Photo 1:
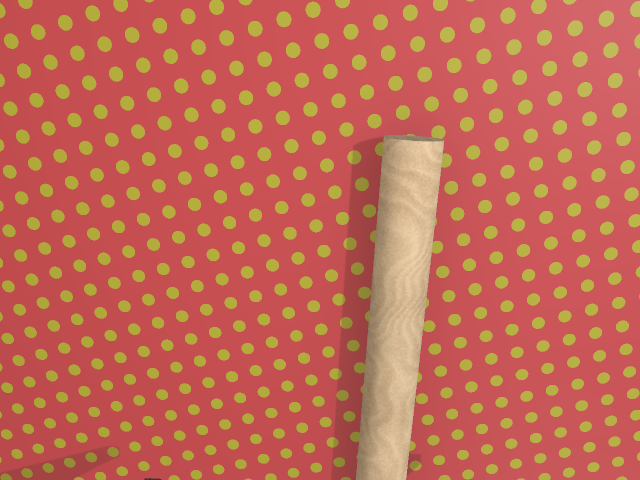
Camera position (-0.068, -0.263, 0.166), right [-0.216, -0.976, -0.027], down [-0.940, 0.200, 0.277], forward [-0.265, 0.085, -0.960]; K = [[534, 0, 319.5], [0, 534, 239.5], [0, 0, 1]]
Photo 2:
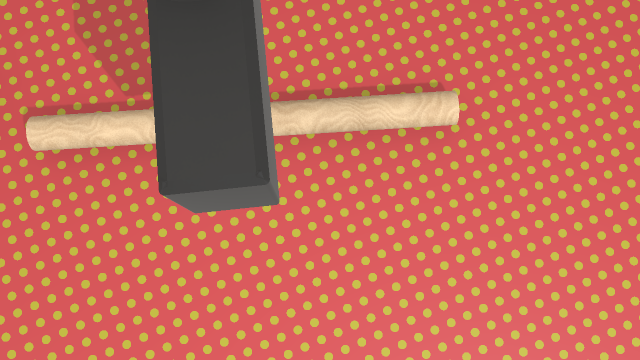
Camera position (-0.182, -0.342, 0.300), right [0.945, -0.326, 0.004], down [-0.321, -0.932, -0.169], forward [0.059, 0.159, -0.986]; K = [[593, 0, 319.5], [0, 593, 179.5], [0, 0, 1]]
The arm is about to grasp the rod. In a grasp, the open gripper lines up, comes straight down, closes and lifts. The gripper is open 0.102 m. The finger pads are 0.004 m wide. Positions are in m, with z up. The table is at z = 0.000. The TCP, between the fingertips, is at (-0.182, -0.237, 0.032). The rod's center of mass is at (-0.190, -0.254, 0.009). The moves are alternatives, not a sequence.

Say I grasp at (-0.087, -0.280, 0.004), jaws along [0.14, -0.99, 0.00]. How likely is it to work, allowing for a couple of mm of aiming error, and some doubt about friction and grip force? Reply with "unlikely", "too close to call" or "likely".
unlikely

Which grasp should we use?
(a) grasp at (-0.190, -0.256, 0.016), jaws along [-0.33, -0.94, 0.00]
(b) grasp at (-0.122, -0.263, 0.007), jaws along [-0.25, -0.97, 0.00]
(b)

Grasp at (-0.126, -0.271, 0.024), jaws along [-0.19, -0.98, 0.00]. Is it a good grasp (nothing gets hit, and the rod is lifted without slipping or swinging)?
No.

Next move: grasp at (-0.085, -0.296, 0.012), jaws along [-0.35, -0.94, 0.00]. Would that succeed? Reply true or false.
false
